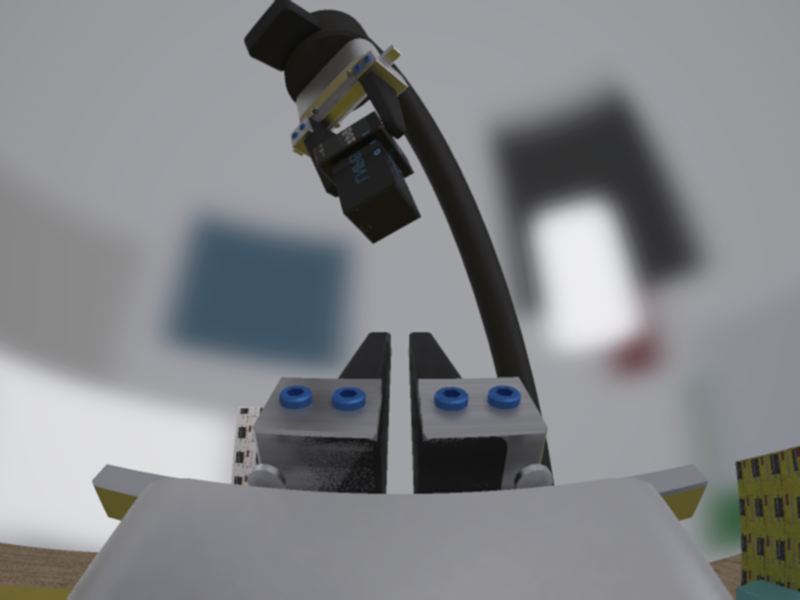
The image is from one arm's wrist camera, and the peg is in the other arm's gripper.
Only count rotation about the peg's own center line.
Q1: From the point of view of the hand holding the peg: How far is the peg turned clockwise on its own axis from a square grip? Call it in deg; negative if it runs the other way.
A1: -15.7

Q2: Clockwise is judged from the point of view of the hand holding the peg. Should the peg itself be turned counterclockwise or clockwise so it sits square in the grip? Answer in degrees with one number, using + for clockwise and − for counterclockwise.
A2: 15.7
